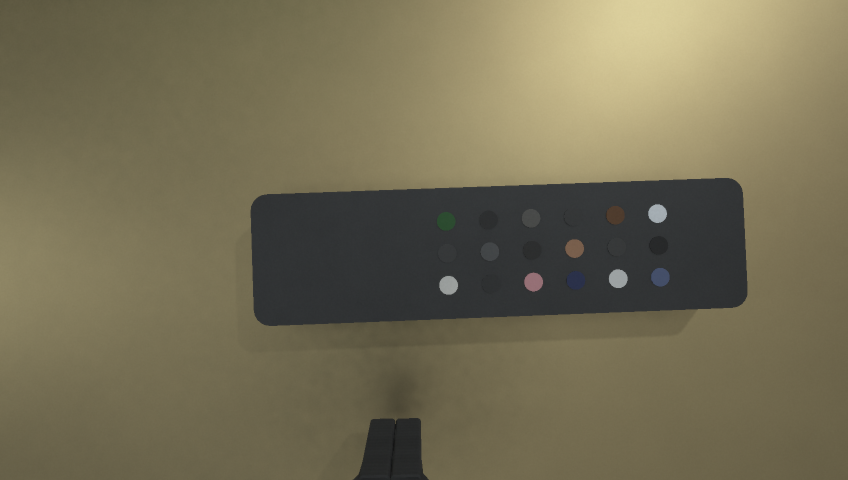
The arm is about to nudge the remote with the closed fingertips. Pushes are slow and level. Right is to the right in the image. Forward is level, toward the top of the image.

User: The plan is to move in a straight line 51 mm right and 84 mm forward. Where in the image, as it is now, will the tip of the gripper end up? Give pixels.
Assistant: (526, 216)

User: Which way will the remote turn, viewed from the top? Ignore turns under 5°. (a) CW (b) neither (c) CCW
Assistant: b
